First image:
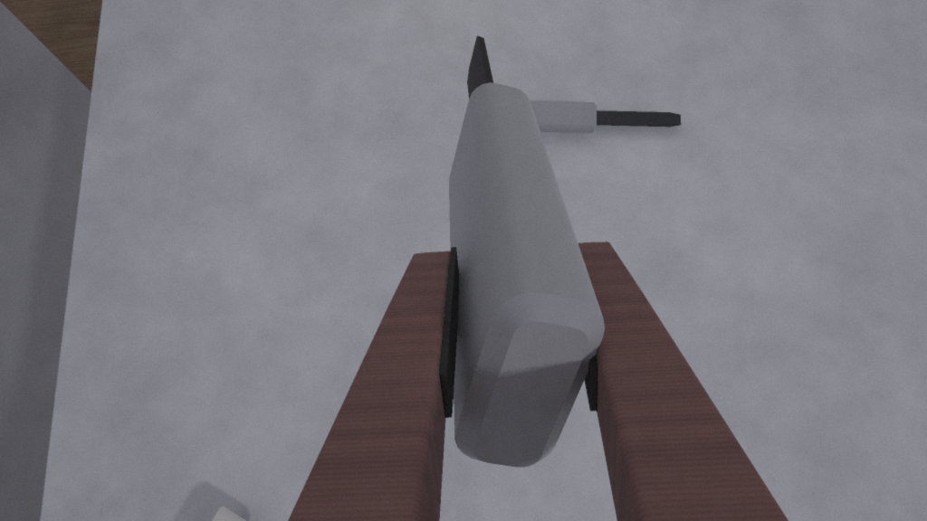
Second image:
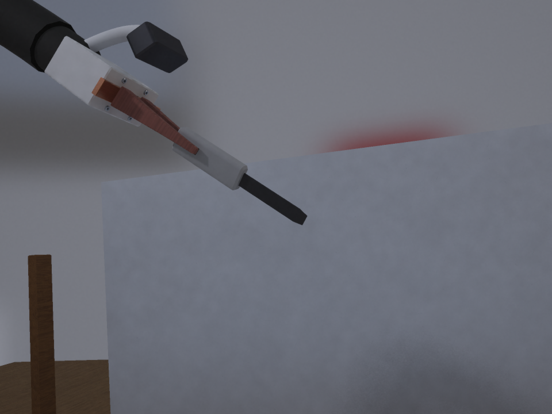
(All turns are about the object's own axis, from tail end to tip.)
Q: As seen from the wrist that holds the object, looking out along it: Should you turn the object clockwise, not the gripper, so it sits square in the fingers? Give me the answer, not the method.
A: No

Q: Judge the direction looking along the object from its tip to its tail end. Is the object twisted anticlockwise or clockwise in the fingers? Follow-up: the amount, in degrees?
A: 19° anticlockwise

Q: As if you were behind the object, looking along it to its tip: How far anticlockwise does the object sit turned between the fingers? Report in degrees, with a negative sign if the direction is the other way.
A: -19
